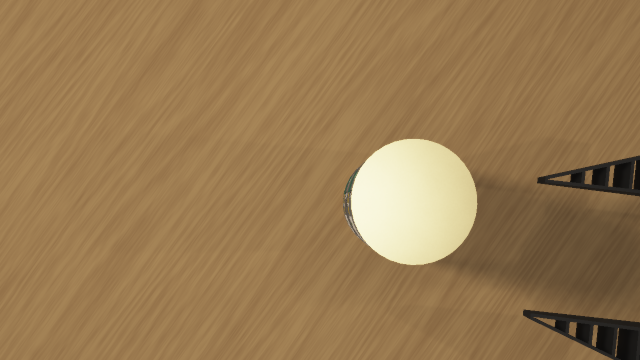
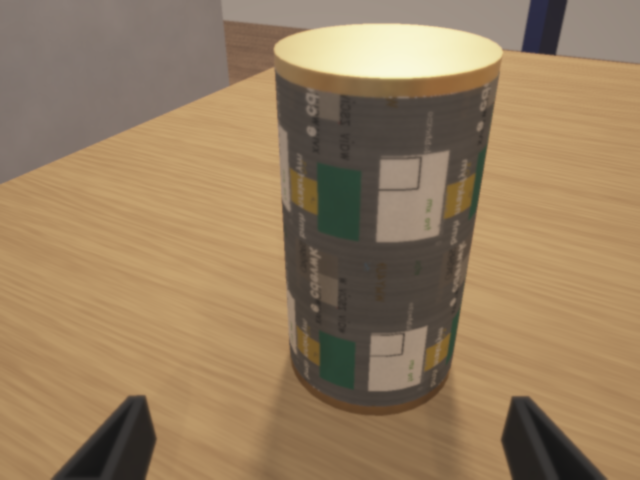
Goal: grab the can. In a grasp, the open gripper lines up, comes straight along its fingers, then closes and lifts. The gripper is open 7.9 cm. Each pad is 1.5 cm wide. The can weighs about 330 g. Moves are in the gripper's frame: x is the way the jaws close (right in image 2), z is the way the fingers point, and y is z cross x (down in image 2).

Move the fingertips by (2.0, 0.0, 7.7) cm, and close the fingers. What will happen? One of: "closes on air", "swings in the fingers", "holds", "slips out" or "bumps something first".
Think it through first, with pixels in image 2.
Open fingertips: (269, 236) and (501, 235)
Their height above the table: 6.1 cm
Way in: clear.
The fingers overlap it by 2.5 cm from their tips.
Width at the pads: 6.3 cm
Once gripped, the pads press on it about 10° from head-on.
Weight: about 330 g
Center of mass: (376, 224)
The pads can hold that.
Answer: holds

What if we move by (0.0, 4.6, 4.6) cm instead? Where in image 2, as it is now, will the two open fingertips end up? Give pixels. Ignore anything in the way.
(211, 399) and (444, 400)

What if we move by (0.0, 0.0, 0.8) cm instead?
(160, 388) and (496, 389)
